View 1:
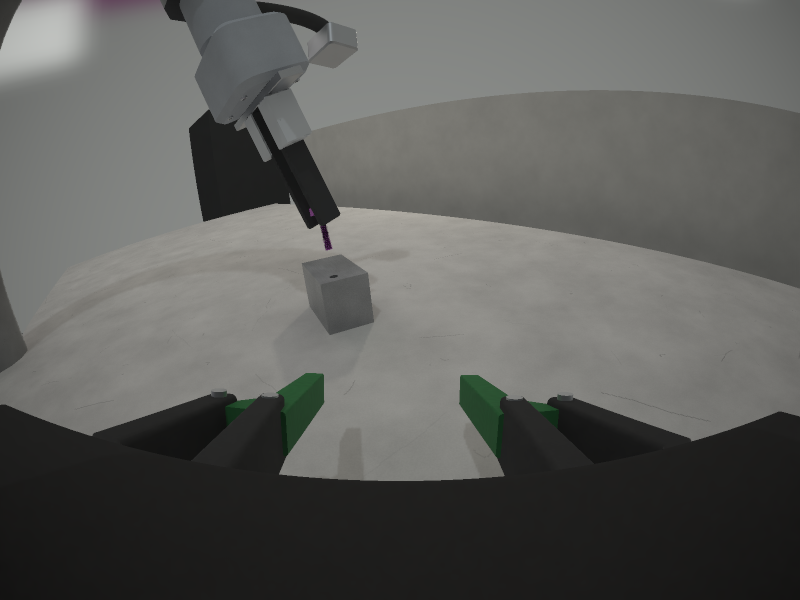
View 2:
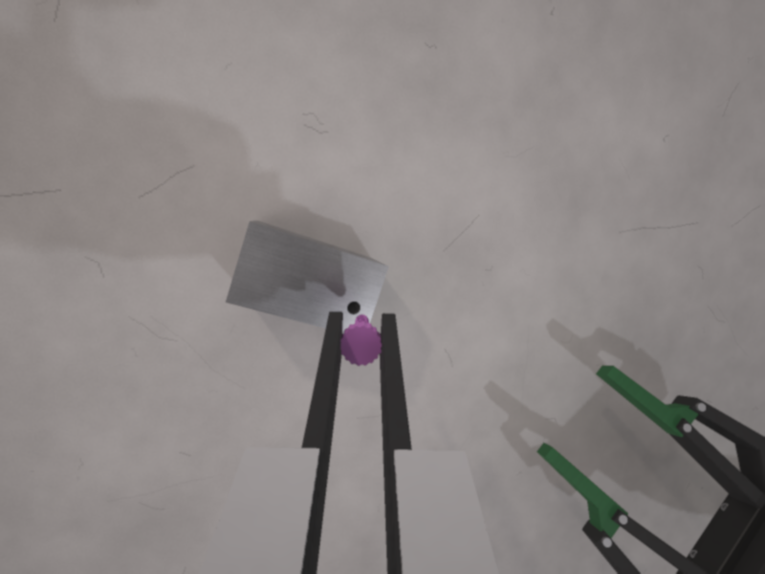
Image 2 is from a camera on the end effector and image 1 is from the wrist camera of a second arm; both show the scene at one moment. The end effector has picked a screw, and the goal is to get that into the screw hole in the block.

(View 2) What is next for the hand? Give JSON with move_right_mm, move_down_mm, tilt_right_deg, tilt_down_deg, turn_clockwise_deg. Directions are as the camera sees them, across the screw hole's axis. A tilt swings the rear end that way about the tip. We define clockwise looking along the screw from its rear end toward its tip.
{"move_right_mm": 0.0, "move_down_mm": -0.5, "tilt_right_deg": 11, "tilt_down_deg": 0, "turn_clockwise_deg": 0}
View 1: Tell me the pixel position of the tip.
[329, 249]
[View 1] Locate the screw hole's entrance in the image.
[333, 276]
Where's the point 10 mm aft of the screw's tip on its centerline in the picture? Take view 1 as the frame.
[325, 236]
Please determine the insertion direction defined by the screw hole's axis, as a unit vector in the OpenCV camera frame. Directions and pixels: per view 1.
[0.08, 0.91, 0.40]
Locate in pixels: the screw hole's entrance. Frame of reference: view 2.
[353, 307]
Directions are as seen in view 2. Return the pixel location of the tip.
[361, 320]
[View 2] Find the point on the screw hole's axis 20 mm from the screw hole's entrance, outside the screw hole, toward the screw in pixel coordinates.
[361, 318]
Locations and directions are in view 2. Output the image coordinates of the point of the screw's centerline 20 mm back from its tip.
[361, 334]
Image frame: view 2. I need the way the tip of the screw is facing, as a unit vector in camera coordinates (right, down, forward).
[-0.04, -0.18, 0.98]
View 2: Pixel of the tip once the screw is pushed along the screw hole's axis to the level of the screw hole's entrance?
[353, 309]
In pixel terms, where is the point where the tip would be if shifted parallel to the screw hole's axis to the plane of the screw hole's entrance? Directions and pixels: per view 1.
[333, 276]
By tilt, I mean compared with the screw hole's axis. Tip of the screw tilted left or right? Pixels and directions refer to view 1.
Right
